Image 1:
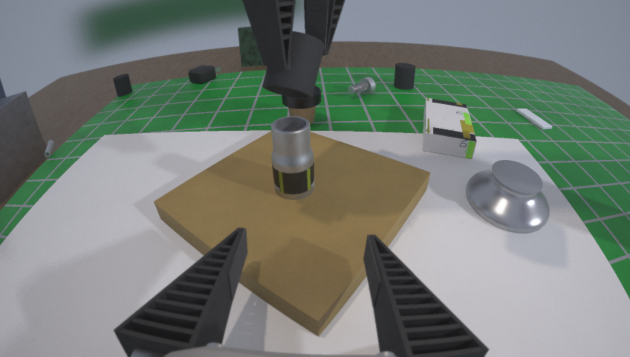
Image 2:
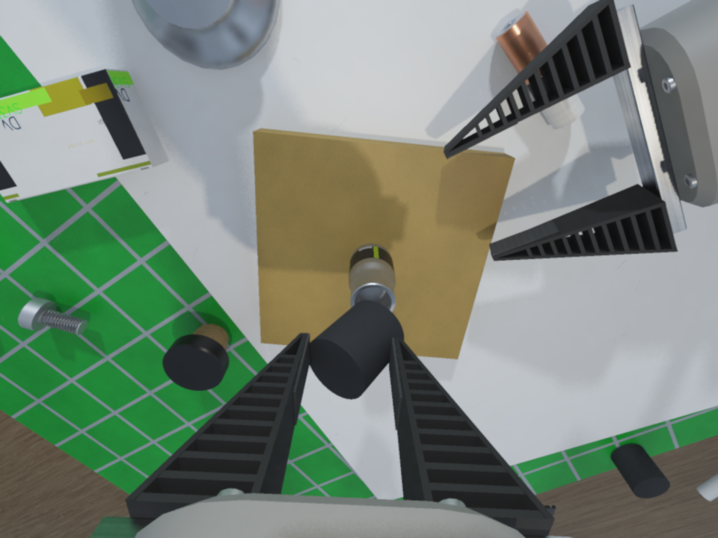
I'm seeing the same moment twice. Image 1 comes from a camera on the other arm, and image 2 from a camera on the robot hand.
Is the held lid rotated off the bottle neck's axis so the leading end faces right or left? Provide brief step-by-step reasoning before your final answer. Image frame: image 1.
Leading end at (287, 92)
20 mm back along its center line: (296, 54)
If it were straight, that would be at (284, 52)
The difference has a component of 12.4 px right
At about 2.1 px/mm, that's 12.4 / 2.1 = 5.9 mm
Its rear end leans asin(5.9 / 20) = 17° that way, so its leading end points left
Answer: Left
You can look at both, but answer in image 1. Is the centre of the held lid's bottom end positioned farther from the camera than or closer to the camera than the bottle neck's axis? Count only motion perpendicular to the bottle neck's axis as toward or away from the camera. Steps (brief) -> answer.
Image 1: leading end at (287, 92), bottle neck at (290, 123)
Image 2: leading end at (376, 327), bottle neck at (373, 303)
Let g be the gap along the axis, d the offset away from image 1's camera, and s the offset to the right in image 1
s ≈ -0.7 mm
In image 1 it looks 15.4 mm out along the axis: 0.9 g + 0.43 d = 15.4
In image 2 it looks 1.1 mm across the axis (right is positive): -0.84 d - 0.55 s = 1.1
Solving: g = 17.5 mm, d = -0.9 mm
Answer: Closer
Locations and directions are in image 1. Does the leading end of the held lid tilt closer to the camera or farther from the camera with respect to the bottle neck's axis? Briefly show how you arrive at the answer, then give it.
If it were straight, the held lid would be seen about 70° from end-on
It's seen about 100° from end-on
Its rear end leans 100 - 70 = 30° farther from the camera, so its leading end points closer to the camera
Answer: Closer
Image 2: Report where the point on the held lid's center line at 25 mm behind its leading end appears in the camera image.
(338, 365)
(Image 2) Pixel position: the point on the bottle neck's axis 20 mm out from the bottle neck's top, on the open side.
(374, 331)
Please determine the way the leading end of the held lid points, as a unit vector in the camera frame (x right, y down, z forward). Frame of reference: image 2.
[0.57, -0.42, 0.71]
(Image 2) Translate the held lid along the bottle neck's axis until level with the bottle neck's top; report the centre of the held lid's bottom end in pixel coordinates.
(375, 303)
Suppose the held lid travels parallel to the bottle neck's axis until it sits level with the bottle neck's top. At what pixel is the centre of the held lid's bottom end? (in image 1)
(289, 124)
